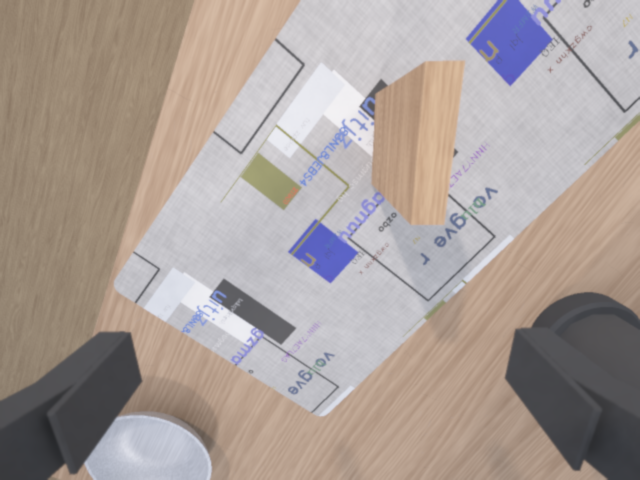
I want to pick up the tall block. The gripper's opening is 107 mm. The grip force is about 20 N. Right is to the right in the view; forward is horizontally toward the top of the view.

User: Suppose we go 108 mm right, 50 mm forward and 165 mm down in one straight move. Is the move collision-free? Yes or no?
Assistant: No
